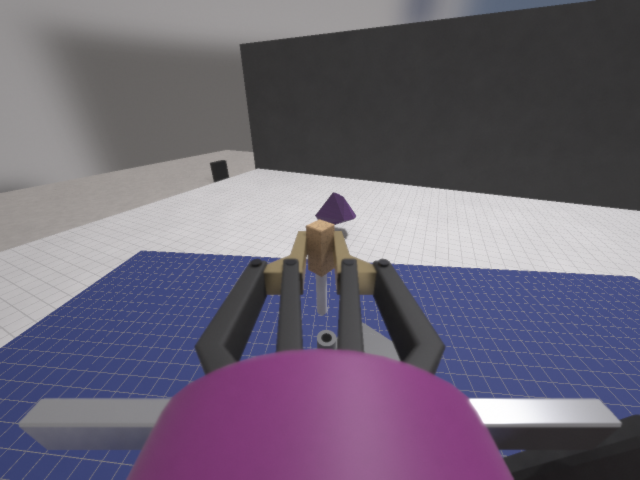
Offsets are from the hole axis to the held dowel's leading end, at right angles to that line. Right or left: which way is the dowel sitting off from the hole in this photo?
left
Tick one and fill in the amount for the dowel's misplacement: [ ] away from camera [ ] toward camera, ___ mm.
Away from camera, 11.2 mm
